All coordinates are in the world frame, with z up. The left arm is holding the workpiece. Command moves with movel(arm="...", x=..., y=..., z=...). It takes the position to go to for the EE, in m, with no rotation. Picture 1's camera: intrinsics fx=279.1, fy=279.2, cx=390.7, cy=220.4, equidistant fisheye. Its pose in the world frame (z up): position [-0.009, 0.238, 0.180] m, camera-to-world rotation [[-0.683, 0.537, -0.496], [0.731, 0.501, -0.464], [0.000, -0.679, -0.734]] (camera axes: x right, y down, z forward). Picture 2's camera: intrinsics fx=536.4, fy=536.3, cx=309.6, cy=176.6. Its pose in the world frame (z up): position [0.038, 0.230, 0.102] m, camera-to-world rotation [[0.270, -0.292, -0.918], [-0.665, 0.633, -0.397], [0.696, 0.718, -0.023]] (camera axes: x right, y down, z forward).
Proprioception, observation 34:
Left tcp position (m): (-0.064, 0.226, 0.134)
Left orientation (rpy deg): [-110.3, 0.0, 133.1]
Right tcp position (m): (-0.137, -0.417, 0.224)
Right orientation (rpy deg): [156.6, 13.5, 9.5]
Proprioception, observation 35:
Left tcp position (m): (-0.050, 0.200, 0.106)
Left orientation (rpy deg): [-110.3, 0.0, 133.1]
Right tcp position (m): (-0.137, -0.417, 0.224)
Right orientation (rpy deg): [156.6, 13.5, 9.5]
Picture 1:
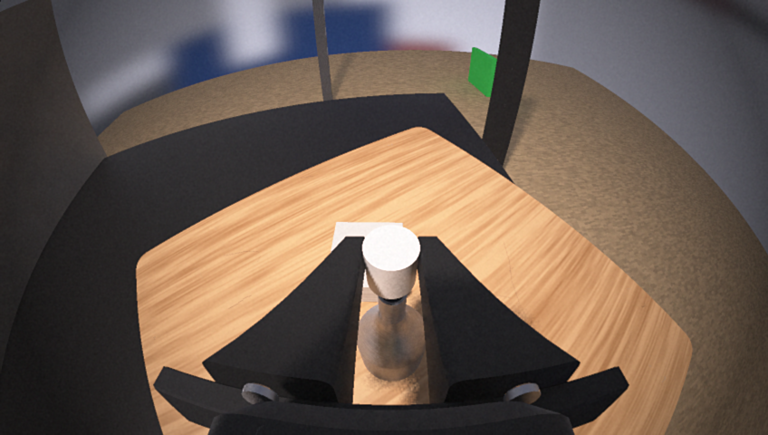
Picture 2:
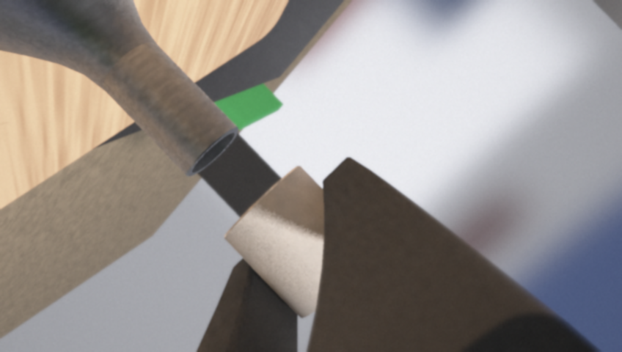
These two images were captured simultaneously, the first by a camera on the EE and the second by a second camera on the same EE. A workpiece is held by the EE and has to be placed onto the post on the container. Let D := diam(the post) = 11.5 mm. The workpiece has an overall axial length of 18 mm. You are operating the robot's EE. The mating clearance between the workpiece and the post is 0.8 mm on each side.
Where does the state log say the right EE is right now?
(-0.137, -0.417, 0.224)
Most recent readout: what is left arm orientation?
[-110.3, 0.0, 133.1]
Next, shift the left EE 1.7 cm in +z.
movel(arm="left", x=-0.050, y=0.200, z=0.123)
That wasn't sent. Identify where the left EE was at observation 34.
(-0.064, 0.226, 0.134)
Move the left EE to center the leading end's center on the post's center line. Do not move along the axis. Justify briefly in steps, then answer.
Now at (-0.050, 0.200, 0.106)
Move by (-0.001, 0.000, 0.000)
x: -0.050 - 0.001 = -0.051
y: 0.200 + 0.000 = 0.200
z: 0.106 + 0.000 = 0.106
Answer: movel(arm="left", x=-0.051, y=0.200, z=0.106)
